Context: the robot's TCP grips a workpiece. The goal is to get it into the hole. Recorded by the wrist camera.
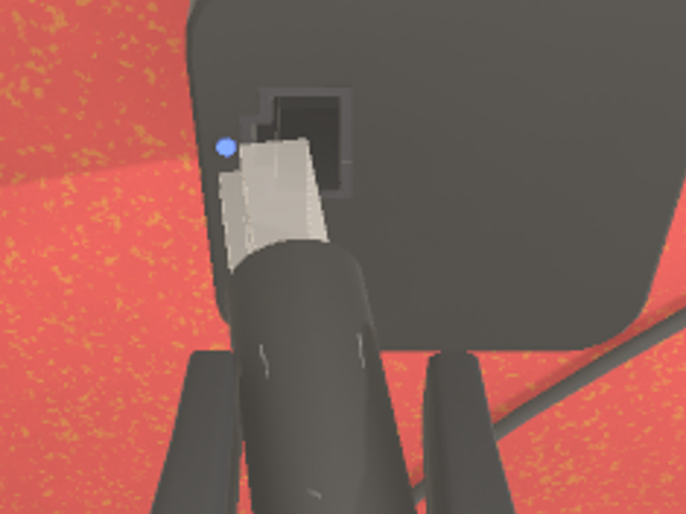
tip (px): [274, 185]
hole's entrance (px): [307, 145]
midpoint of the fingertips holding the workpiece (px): [333, 385]
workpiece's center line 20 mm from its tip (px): [301, 335]
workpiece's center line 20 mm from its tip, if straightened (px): [265, 329]
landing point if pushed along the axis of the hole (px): [277, 140]
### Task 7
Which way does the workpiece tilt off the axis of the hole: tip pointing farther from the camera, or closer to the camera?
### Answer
closer
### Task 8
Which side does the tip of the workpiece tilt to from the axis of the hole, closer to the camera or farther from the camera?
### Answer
closer
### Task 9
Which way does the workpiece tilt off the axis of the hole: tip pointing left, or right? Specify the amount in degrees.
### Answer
9 deg left
